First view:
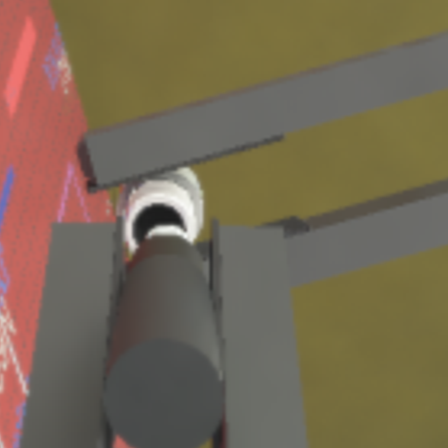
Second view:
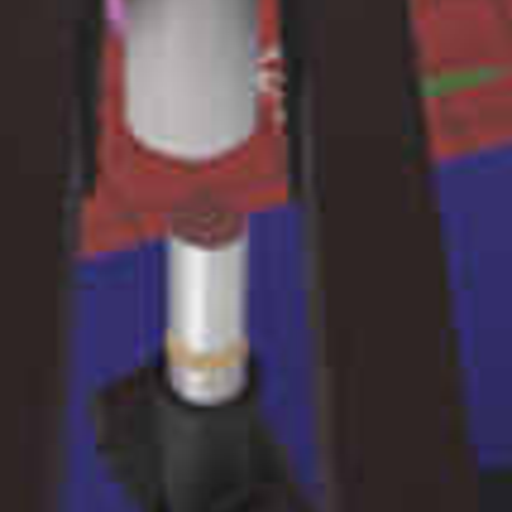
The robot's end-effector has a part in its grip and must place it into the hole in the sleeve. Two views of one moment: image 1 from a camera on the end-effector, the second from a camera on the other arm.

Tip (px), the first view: (166, 248)
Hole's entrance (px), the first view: (158, 230)
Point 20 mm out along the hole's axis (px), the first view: (157, 253)
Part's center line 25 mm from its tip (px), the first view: (166, 283)
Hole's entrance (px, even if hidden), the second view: (191, 115)
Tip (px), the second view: (207, 222)
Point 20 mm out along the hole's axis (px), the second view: (191, 308)
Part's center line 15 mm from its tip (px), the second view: (206, 362)
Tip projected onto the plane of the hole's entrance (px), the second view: (208, 122)
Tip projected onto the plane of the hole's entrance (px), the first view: (166, 237)
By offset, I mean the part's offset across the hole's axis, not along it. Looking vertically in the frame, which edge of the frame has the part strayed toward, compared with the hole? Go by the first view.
The bottom edge
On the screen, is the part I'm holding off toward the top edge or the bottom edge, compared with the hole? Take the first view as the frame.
bottom
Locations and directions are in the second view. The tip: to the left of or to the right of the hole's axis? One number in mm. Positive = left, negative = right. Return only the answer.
-1
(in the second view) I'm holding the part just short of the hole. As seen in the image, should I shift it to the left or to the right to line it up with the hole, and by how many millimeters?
To the left, 1 mm
